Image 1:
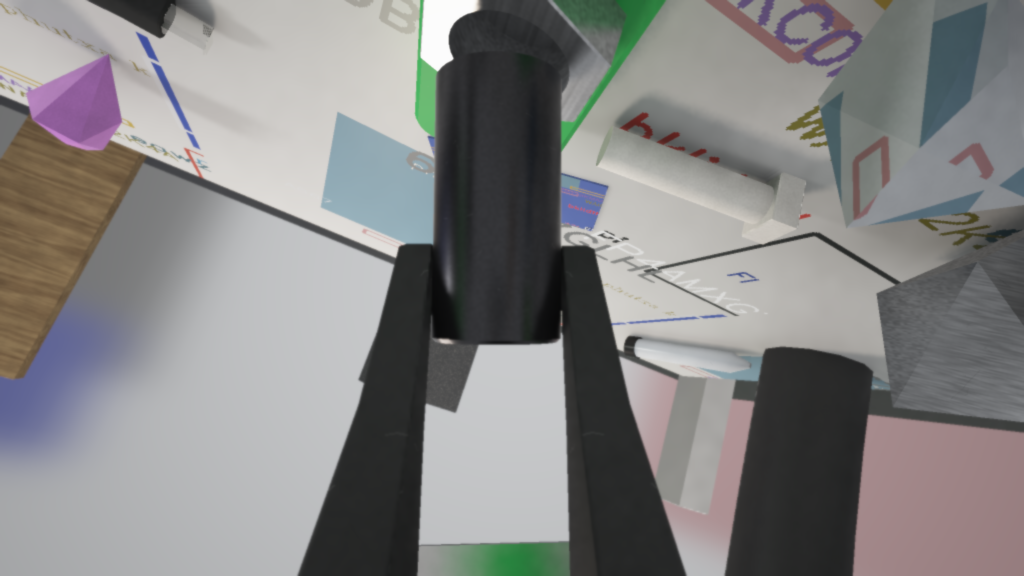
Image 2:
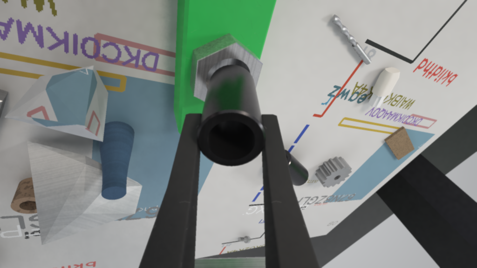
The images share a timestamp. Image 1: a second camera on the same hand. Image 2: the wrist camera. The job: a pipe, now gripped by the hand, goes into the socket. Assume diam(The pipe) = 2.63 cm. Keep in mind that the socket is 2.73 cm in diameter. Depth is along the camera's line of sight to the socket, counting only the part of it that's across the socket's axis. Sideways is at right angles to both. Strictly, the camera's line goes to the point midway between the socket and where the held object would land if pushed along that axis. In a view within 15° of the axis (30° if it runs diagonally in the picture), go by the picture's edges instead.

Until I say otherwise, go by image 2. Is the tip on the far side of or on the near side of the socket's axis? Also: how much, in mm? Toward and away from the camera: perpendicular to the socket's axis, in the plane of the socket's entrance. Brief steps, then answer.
Image 2: tip at (231,87), socket at (228,80)
Image 1: tip at (498,83), socket at (508,62)
Let g be the gap along the axis, d the offset away from image 2's camera, and s the offset to the right in image 2
s ≈ -0.4 mm
In image 2 it looks 4.4 mm out along the axis: 0.57 g + 0.82 d = 4.4
In image 1 it looks 4.5 mm out along the axis: 0.81 g - 0.47 d + 0.36 s = 4.5
Solving: g = 6.3 mm, d = 1.0 mm
=> 1.0 mm to the far side
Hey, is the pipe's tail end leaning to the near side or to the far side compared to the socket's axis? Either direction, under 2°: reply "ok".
Near side
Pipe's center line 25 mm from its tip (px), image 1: (497,201)
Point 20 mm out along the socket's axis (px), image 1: (478,141)
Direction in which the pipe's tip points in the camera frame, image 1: [0.01, -1.00, 0.05]
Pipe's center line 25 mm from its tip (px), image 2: (231,107)
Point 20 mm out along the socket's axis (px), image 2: (239,99)
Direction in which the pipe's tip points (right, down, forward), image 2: [-0.03, -0.54, 0.84]
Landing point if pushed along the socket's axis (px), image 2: (228,81)
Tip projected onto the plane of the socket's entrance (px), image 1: (508,58)
